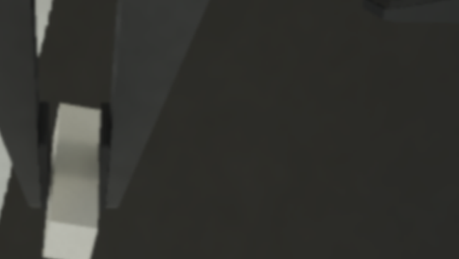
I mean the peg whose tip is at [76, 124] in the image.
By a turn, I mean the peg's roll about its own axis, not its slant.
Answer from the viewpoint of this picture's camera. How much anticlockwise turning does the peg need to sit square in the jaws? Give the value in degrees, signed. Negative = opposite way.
9
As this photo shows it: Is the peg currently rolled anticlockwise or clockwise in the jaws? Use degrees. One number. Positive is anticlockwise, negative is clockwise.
-9
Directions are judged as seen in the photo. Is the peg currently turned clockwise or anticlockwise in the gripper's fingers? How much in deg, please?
Clockwise, 9°
